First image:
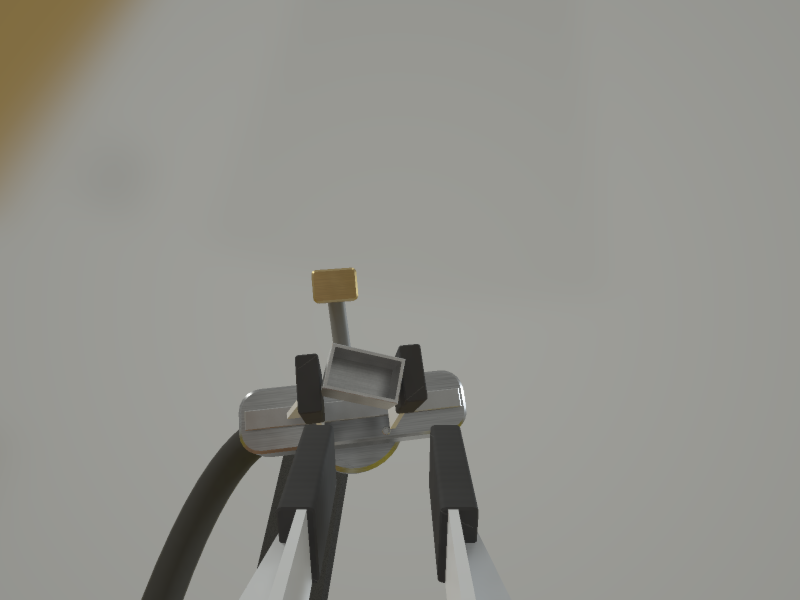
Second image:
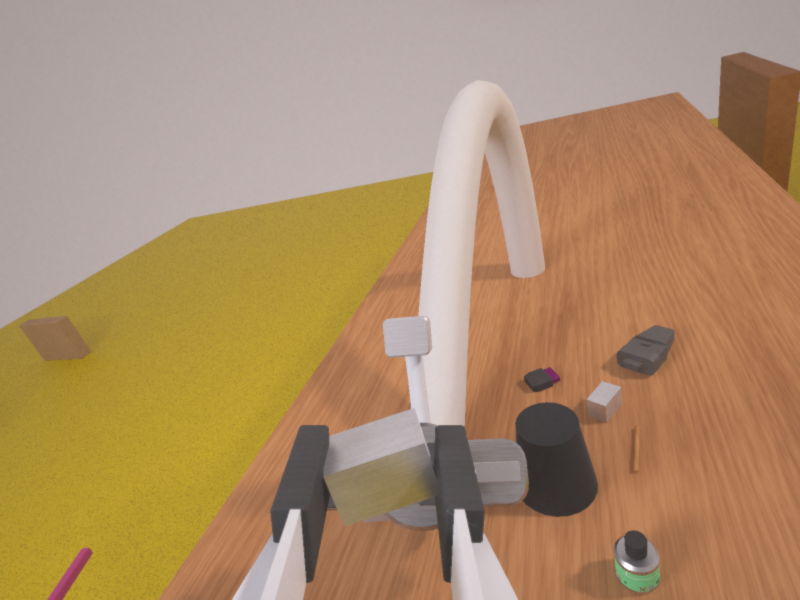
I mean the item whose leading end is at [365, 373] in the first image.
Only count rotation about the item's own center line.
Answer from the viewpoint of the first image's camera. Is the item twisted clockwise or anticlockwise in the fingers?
Clockwise
